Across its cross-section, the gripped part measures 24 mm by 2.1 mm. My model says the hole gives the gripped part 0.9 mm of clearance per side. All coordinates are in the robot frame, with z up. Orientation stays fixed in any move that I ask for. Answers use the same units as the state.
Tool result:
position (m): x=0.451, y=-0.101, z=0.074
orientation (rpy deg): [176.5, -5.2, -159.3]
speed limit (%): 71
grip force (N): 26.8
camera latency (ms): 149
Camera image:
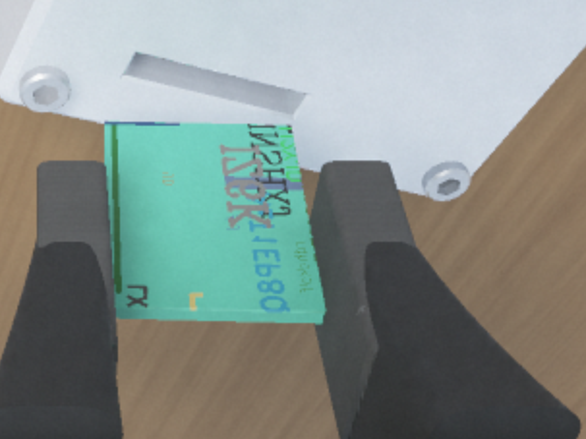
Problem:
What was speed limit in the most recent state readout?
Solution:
71%

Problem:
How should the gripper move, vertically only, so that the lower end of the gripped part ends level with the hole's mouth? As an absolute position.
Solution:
x=0.451, y=-0.101, z=0.066
